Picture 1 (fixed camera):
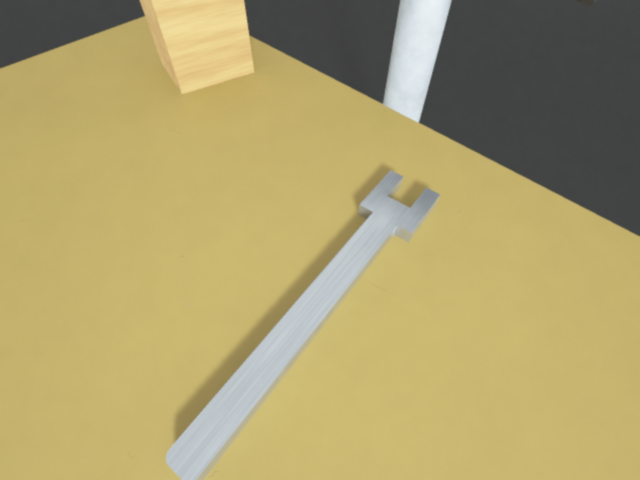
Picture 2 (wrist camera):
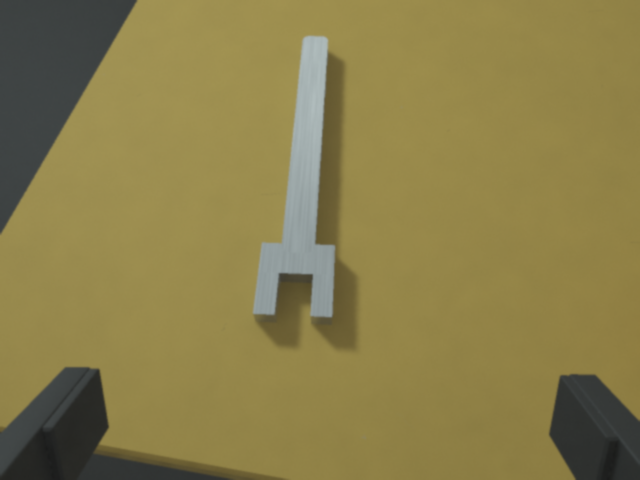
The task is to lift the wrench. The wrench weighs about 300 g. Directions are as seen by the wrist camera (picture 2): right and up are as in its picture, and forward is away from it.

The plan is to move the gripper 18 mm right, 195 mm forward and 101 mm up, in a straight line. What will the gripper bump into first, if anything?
The table

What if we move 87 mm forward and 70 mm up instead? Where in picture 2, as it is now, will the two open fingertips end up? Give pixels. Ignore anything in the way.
(198, 158) and (451, 159)
